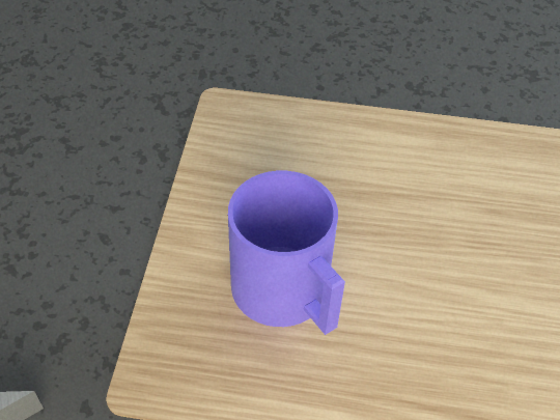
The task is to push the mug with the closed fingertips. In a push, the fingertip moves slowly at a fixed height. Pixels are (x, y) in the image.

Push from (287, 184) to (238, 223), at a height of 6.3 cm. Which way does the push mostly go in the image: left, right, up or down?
left

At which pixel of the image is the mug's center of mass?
(285, 261)

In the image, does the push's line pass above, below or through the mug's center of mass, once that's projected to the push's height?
Above it

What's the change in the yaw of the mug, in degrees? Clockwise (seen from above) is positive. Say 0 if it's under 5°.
-28
